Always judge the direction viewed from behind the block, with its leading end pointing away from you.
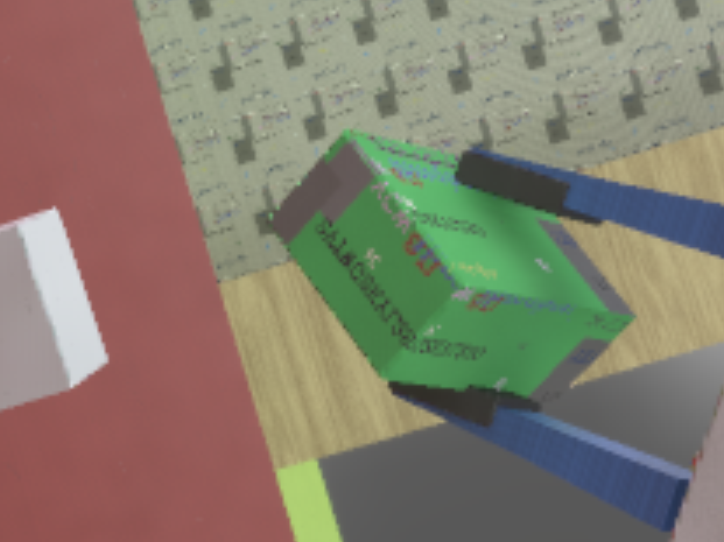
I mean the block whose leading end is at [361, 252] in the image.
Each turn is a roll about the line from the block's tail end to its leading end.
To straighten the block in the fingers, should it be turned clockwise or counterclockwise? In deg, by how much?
29° clockwise
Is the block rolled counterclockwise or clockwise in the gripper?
counterclockwise
